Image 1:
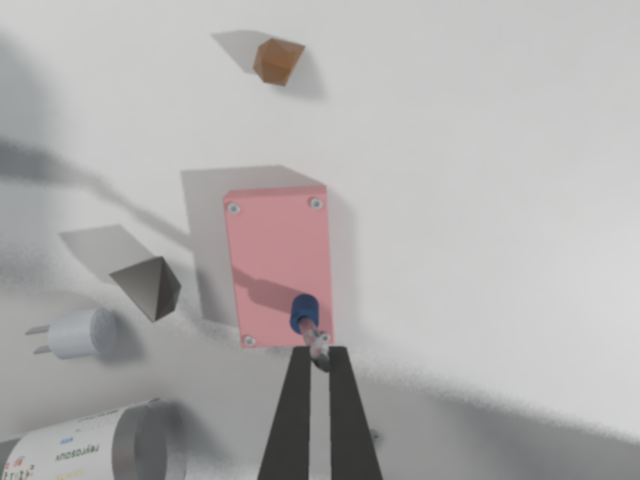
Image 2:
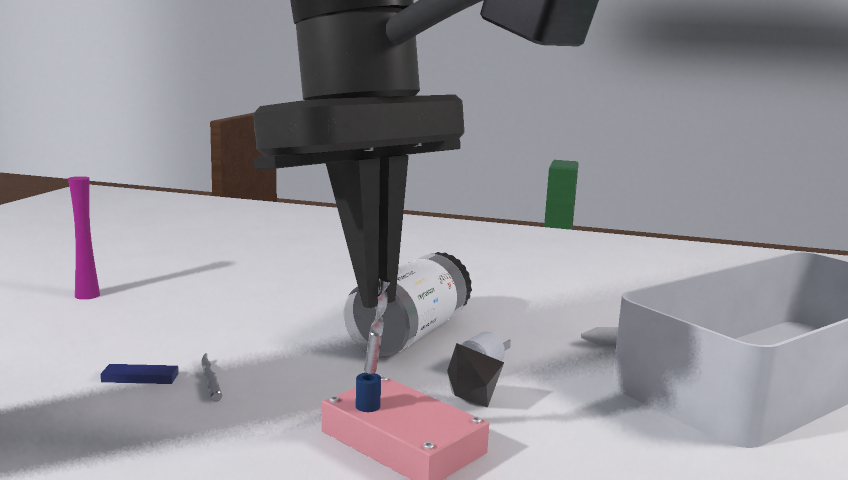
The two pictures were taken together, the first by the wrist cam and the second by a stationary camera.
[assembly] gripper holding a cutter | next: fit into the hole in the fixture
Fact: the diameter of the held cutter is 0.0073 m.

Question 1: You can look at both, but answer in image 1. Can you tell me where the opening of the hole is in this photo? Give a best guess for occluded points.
(304, 322)
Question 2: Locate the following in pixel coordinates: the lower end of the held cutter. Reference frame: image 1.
(305, 324)
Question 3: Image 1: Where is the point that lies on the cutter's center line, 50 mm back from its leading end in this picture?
(318, 350)
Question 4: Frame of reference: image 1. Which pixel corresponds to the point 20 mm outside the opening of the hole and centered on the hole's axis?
(302, 343)
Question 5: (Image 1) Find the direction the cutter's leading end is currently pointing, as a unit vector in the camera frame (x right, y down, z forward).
[-0.13, -0.01, 0.99]
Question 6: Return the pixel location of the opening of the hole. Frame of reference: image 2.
(368, 377)
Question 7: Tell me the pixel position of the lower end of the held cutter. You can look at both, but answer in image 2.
(370, 370)
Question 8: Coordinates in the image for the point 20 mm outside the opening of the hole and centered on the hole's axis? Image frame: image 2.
(369, 345)
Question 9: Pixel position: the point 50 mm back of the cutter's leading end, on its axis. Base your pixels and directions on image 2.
(380, 302)
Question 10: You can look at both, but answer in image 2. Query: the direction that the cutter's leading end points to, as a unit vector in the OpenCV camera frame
[-0.15, 0.84, 0.53]
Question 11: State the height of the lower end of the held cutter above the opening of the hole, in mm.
5.5 mm
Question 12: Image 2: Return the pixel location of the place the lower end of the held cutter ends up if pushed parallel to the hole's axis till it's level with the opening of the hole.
(369, 379)
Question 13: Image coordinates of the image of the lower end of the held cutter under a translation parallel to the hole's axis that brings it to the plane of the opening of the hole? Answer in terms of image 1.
(306, 318)
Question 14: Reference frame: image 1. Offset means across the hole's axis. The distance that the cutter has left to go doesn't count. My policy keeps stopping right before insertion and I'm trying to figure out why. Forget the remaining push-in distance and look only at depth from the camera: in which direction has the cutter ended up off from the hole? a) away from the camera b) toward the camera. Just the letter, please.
b
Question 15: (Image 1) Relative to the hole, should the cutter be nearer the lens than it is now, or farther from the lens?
Farther
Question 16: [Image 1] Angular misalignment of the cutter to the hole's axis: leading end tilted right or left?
Left
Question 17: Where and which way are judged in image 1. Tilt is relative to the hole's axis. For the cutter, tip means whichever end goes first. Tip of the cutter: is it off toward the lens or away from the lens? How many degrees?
Away from the lens, 17°
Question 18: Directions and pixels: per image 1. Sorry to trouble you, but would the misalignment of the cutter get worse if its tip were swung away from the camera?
Yes
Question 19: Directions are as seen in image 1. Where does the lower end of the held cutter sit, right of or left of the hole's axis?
Right
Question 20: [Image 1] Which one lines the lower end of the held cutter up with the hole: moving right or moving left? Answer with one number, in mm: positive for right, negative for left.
-0.9
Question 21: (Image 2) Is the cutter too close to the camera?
Yes.
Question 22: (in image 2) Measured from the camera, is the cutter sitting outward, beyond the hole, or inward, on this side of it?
Inward
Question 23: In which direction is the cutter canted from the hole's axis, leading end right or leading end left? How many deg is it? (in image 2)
Left, 6 deg
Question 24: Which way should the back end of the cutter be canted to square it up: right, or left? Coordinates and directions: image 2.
It should be canted left.
